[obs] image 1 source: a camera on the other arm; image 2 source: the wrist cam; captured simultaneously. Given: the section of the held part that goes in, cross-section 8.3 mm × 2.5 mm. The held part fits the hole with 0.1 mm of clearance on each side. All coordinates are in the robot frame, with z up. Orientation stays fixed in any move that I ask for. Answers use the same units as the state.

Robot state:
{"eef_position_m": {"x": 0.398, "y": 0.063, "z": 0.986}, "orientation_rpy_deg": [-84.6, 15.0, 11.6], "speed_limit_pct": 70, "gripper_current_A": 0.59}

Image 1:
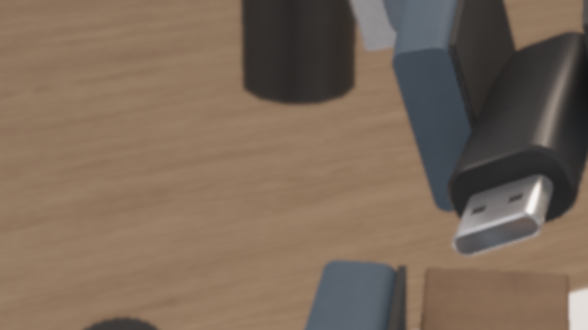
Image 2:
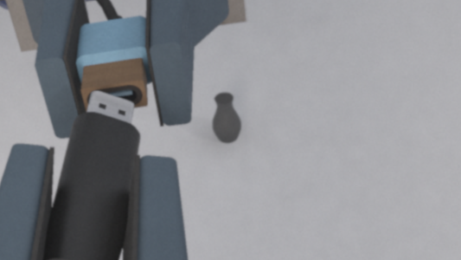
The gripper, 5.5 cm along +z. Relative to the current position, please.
{"x": 0.000, "y": 0.000, "z": 0.055}
